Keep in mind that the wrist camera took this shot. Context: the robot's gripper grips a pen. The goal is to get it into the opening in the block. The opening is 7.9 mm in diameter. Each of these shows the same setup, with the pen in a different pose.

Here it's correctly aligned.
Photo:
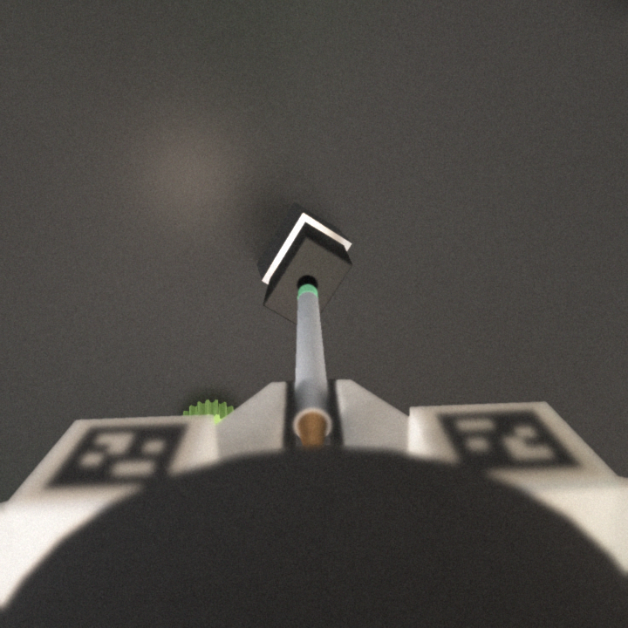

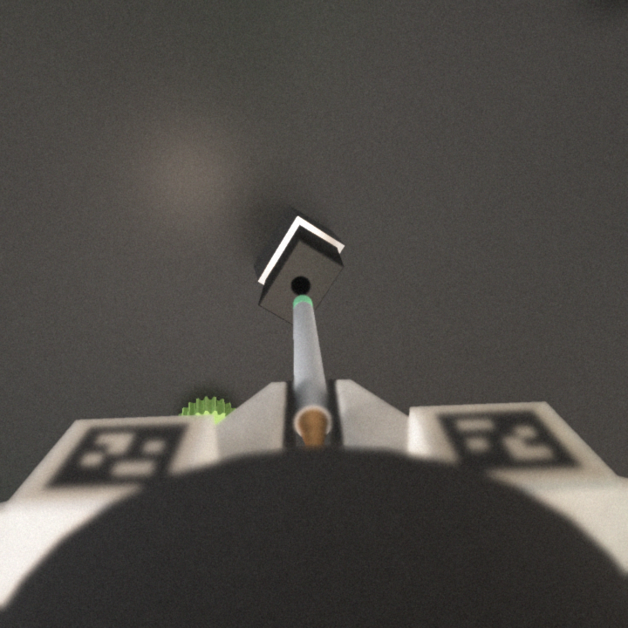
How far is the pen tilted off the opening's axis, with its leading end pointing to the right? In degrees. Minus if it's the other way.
-1
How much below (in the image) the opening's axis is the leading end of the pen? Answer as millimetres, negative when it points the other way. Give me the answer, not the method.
1.6
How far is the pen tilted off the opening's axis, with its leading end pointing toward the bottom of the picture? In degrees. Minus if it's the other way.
3
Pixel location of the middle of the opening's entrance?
[300, 286]
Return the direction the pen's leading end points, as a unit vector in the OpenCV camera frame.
[-0.04, -0.26, 0.97]
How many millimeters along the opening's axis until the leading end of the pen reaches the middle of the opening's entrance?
Unclear from nearly end-on: roughly 11 to 34 mm. A look from the side would settle it.
